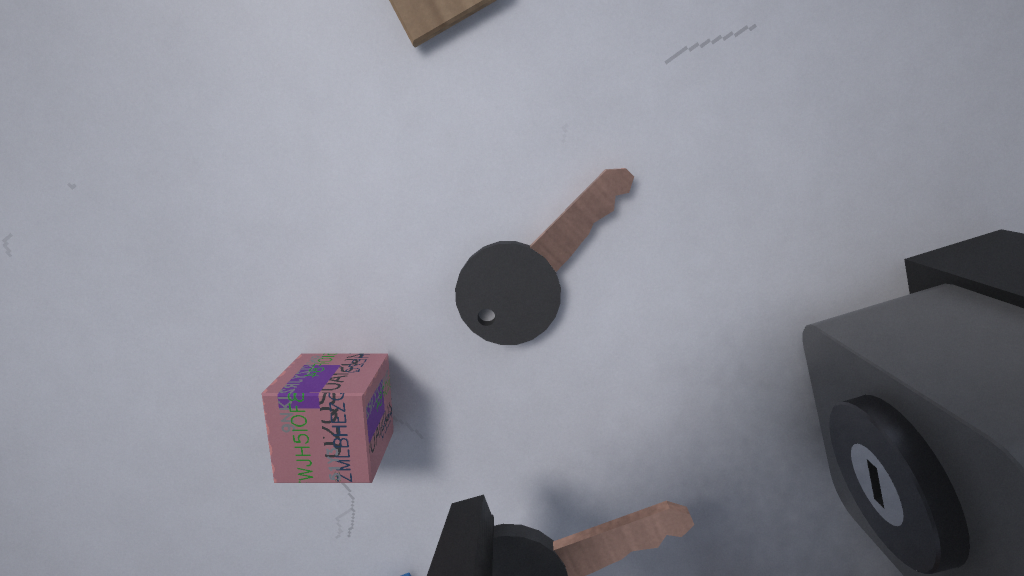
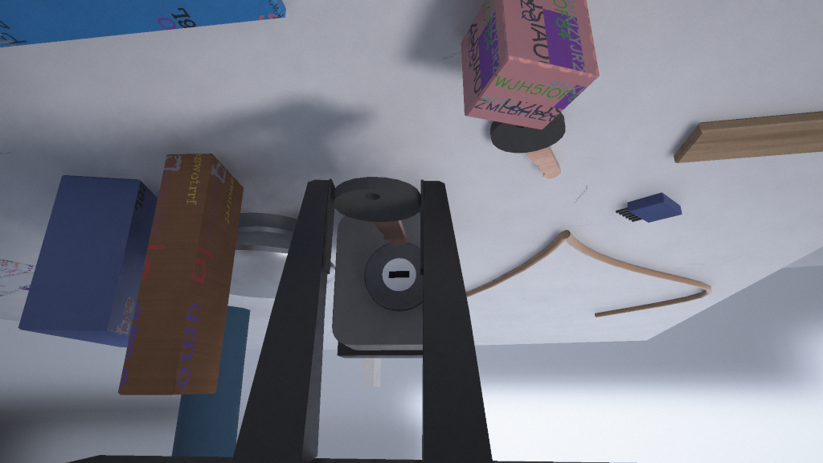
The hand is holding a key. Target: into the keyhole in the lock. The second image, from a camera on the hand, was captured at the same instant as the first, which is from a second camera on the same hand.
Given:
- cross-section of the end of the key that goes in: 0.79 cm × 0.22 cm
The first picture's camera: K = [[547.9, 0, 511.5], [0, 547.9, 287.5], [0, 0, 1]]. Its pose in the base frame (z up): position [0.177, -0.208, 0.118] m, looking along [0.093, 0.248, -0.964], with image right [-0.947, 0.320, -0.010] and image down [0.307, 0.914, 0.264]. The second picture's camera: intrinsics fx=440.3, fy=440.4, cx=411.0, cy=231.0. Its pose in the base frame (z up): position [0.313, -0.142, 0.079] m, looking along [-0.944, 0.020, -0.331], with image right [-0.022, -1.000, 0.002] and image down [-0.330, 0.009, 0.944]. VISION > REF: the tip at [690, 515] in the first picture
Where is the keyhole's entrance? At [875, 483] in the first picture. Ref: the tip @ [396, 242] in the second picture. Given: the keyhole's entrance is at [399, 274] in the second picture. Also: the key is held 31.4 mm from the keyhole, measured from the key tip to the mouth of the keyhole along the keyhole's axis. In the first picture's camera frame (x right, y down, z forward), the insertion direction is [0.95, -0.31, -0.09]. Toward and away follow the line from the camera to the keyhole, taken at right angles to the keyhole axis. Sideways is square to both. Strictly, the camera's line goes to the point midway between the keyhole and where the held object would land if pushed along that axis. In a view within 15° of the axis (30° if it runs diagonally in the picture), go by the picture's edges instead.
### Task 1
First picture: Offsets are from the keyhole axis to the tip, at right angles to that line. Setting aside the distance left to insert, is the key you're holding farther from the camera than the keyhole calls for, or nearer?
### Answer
Farther
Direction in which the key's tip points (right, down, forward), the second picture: [0.11, 0.33, 0.94]
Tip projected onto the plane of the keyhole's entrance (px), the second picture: [400, 266]
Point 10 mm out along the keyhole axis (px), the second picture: [397, 268]
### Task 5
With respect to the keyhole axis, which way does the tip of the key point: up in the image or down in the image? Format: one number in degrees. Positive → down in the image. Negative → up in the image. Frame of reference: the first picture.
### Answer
-4
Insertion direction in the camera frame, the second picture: [0.02, 0.33, 0.94]
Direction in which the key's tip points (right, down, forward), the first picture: [0.92, -0.39, -0.11]
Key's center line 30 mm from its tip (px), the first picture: [540, 569]
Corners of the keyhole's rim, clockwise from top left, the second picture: [388, 271], [409, 271], [409, 277], [388, 277]
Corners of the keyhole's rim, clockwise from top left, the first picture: [866, 458], [877, 468], [884, 509], [874, 498]
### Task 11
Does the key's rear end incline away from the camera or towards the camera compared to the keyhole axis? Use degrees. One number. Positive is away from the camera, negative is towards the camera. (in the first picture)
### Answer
+3
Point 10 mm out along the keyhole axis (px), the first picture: [817, 499]
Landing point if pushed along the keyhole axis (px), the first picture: [862, 468]
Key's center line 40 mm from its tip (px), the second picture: [375, 196]
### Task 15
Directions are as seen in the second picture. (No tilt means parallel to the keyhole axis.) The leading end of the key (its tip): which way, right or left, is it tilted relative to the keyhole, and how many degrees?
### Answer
Right, 5°
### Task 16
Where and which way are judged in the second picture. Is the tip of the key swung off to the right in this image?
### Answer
Yes.
